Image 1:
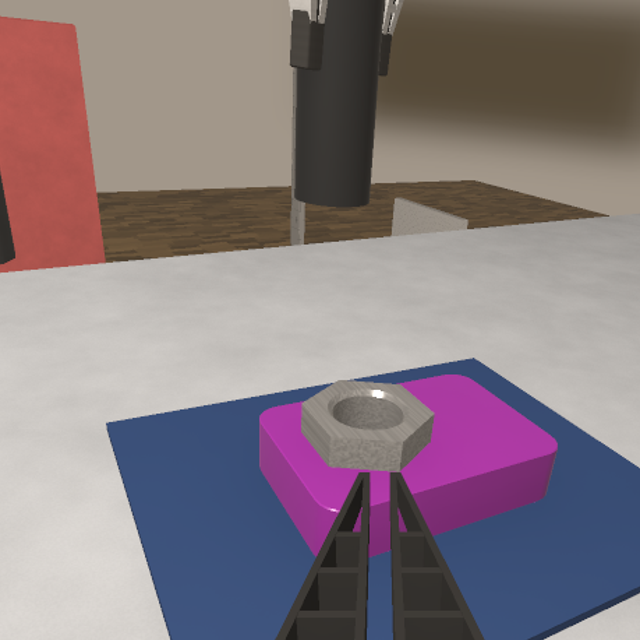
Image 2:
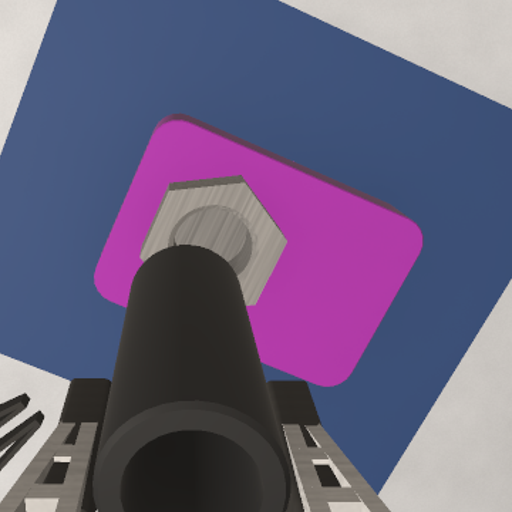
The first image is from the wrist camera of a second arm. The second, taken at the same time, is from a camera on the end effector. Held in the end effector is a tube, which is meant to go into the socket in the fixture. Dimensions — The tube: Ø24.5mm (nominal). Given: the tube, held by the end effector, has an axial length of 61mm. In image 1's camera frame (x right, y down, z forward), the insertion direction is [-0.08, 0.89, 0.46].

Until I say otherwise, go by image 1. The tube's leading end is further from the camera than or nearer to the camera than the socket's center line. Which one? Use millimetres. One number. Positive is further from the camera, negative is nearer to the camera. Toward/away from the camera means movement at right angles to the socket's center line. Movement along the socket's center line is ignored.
0.4
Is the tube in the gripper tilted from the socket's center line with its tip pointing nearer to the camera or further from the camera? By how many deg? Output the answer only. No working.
0°
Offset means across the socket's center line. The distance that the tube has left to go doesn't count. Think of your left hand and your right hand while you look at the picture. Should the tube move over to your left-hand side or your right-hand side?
It should move over to the right-hand side.
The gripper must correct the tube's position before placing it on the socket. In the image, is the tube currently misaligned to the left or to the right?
To the left
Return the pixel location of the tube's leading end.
x=332, y=199
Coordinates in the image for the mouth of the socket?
x=368, y=408
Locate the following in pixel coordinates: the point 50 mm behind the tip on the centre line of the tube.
x=340, y=22
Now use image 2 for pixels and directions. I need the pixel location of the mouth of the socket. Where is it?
x=213, y=249
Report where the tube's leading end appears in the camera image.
x=185, y=297
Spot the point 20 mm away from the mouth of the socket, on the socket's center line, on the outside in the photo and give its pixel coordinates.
x=216, y=269
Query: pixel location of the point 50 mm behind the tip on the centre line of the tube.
x=189, y=436
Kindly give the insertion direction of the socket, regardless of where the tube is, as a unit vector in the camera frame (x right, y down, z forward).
[0.01, -0.26, 0.97]
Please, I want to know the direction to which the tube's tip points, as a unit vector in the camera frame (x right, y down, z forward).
[0.01, -0.26, 0.97]
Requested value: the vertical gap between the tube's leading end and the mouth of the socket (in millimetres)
77.3 mm
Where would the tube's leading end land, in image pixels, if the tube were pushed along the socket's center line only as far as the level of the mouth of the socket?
x=182, y=209
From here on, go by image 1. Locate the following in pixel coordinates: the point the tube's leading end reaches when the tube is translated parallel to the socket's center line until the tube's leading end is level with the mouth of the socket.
x=322, y=405
